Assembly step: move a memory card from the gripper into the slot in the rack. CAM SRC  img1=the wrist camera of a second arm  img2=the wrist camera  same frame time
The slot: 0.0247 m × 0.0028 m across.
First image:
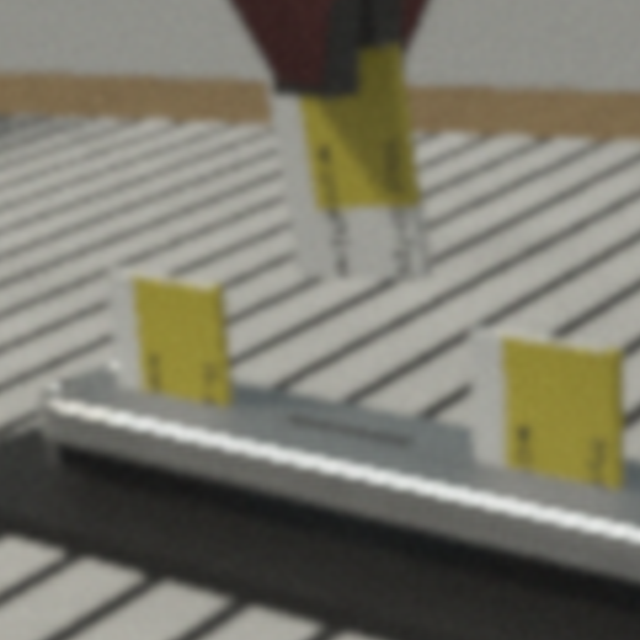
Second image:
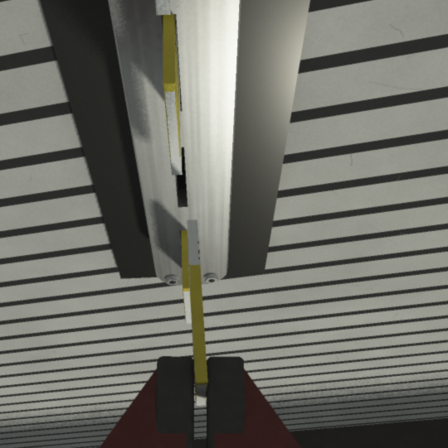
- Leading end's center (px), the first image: [364, 277]
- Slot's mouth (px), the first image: [347, 430]
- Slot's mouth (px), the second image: [180, 179]
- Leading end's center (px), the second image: [192, 244]
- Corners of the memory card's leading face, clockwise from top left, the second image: [187, 219], [197, 219], [197, 266], [188, 266]
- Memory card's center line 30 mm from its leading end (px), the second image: [200, 384]
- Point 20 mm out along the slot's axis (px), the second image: [182, 243]
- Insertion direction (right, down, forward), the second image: [-0.03, -0.79, 0.61]
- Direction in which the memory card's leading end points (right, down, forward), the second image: [-0.05, -0.86, 0.51]
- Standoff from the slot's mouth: 25.0 mm
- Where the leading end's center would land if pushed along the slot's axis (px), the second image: [189, 161]
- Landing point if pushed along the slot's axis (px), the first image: [373, 442]
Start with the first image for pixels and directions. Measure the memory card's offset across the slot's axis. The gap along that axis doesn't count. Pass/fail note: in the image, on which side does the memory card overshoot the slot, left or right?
Right
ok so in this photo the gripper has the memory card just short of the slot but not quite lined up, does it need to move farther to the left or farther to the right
farther to the left
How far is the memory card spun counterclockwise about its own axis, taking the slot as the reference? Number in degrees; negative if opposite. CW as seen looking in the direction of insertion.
-1
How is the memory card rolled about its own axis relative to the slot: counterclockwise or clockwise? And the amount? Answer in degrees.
Clockwise, 1 deg
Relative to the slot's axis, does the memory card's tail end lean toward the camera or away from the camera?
Away
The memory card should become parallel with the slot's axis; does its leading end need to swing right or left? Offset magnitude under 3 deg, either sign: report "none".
Left
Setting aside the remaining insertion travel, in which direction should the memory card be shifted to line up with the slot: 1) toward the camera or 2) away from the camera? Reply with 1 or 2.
2
